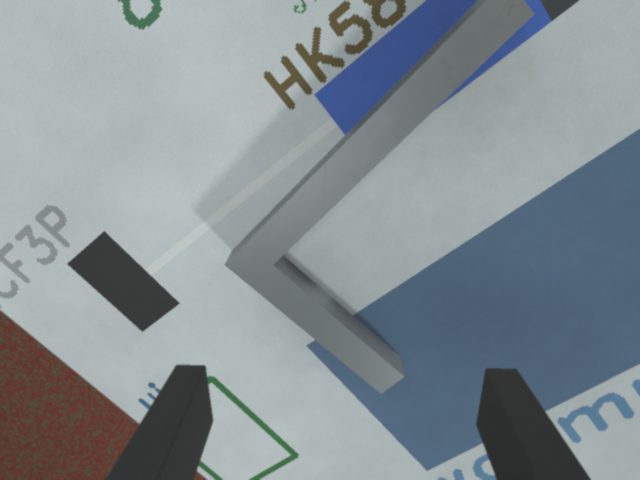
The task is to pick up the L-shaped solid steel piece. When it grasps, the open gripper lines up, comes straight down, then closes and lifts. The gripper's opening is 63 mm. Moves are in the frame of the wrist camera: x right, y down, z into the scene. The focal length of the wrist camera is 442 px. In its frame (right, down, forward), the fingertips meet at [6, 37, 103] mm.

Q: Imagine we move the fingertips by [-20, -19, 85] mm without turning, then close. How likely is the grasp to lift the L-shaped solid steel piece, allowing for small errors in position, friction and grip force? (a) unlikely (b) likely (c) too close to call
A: c

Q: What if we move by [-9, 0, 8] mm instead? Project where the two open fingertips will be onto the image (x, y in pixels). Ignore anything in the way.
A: [182, 383] and [432, 386]

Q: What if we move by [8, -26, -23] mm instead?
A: [222, 298] and [570, 300]

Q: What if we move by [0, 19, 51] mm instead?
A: [246, 397] and [426, 400]

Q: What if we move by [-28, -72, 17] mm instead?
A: [125, 110] and [354, 108]

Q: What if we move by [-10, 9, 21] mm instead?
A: [193, 401] and [417, 404]

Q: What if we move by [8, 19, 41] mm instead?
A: [266, 409] and [460, 412]
